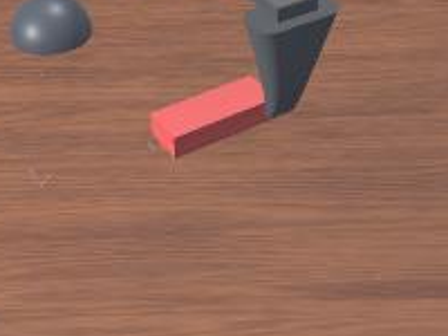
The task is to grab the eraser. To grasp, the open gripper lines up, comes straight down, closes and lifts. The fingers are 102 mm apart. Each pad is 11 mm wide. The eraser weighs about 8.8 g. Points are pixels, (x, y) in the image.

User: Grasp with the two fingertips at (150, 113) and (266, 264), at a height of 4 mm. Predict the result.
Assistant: A finger catches its edge, and pushes it aside.
